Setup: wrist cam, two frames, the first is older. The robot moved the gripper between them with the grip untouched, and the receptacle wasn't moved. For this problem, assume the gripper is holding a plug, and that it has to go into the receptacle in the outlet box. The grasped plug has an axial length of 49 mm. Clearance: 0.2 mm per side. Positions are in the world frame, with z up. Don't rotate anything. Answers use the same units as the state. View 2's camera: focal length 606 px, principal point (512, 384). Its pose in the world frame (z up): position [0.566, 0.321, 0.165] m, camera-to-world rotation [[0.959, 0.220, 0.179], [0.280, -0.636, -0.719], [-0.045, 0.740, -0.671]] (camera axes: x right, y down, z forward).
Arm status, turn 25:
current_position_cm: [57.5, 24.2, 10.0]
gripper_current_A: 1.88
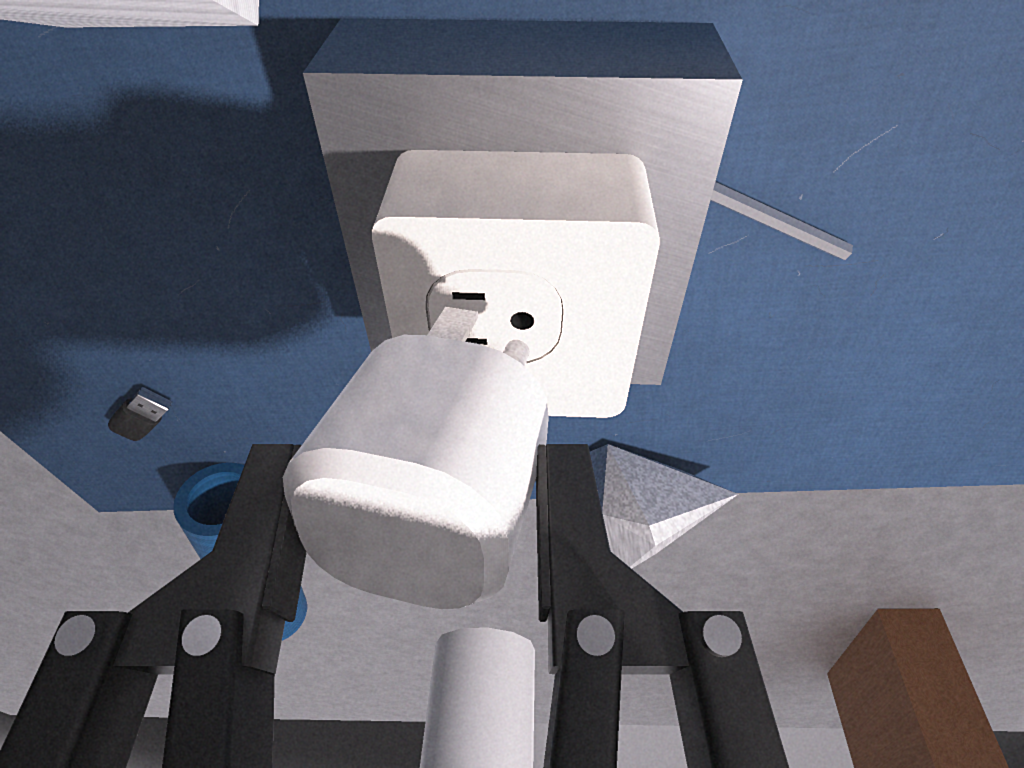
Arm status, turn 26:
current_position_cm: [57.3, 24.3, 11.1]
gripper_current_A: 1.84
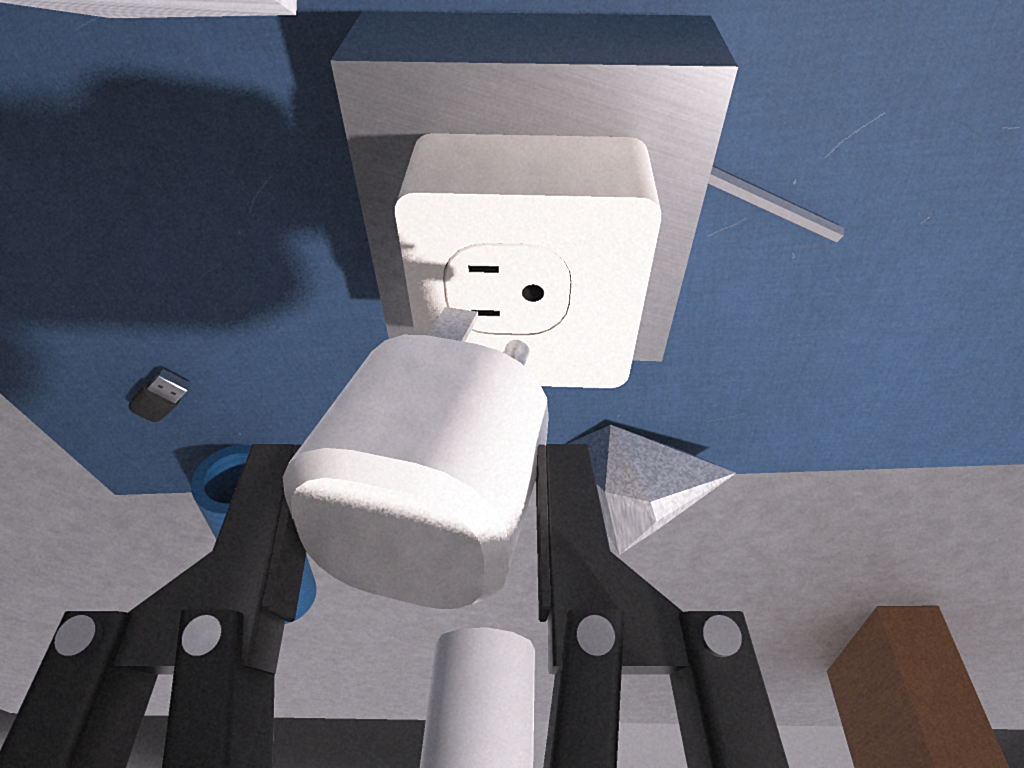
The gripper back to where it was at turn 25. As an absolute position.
[57.5, 24.2, 10.0]
